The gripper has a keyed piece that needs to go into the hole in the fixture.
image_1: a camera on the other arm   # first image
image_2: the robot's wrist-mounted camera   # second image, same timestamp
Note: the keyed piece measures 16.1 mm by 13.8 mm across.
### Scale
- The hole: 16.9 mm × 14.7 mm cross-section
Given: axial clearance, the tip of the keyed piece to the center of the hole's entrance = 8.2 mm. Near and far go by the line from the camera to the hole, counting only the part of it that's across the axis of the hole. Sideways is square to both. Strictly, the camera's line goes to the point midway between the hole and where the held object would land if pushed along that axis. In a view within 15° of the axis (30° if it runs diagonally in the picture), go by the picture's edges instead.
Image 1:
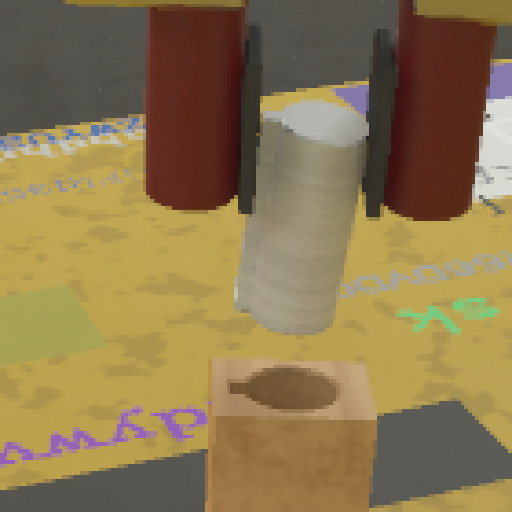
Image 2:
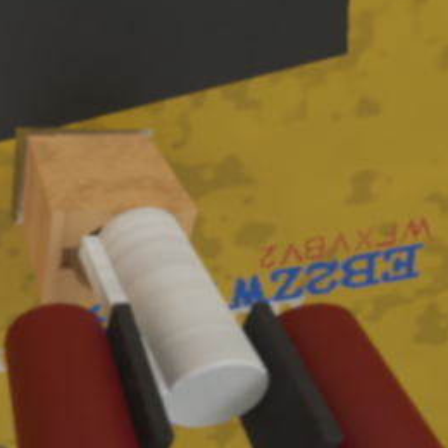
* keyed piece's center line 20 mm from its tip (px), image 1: [312, 195]
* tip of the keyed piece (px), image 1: [290, 313]
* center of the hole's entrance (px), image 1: [292, 388]
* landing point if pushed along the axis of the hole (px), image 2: [122, 214]
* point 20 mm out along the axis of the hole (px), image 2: [146, 331]
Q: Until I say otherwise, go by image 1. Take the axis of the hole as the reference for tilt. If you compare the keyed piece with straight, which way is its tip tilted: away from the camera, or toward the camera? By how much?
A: Away from the camera, 7 degrees
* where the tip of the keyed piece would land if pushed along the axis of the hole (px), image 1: [287, 362]
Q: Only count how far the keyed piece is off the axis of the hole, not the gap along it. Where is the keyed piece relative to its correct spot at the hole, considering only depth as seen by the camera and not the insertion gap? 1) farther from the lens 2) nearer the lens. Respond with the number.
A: 1
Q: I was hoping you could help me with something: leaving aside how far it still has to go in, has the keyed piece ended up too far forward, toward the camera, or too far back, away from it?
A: back
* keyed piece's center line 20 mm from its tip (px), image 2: [181, 331]
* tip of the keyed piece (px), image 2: [134, 240]
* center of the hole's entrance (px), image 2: [115, 259]
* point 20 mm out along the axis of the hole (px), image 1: [300, 264]
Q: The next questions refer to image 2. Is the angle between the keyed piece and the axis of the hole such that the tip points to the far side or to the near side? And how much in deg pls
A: near side, 9°
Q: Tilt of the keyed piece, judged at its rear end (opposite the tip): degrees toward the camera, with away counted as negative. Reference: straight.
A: -9°
